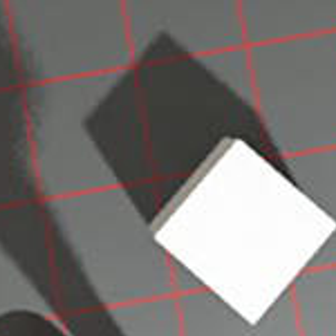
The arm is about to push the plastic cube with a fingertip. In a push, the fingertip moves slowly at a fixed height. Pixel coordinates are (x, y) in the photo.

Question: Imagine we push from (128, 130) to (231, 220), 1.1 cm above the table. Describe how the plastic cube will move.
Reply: It slides along with almost no turn.
